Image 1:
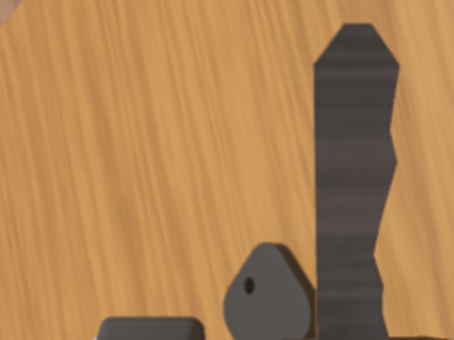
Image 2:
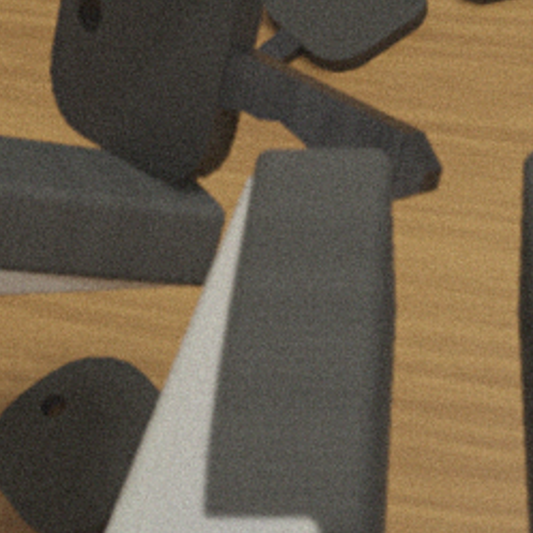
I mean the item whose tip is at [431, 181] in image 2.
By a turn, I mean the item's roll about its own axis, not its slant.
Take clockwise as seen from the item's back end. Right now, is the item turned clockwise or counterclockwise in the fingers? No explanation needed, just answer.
clockwise
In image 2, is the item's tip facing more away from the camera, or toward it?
toward
